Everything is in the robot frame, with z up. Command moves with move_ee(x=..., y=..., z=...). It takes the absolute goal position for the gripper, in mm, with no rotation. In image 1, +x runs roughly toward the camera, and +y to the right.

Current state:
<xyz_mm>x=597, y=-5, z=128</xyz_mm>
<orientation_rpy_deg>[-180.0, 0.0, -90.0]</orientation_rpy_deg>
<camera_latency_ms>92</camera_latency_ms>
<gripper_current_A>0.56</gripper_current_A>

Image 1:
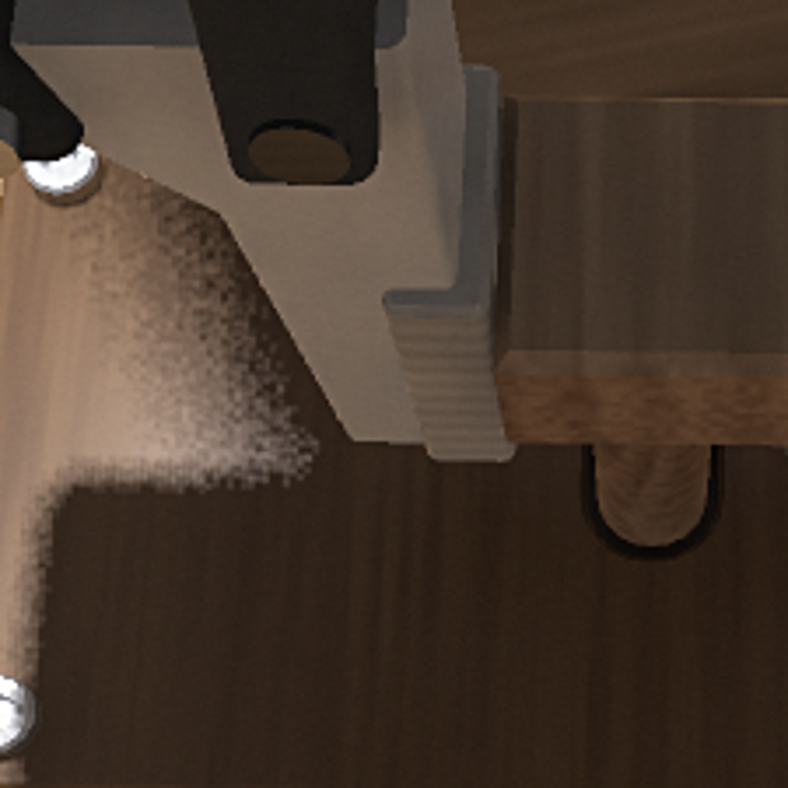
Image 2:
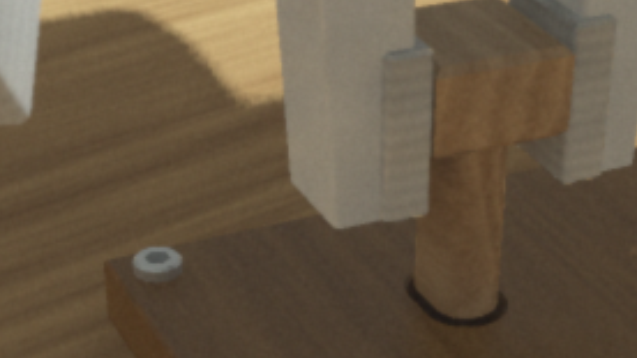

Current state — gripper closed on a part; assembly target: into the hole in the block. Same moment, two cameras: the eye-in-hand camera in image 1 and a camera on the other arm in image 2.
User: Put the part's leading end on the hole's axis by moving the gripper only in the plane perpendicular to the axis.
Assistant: move_ee(x=597, y=-5, z=128)
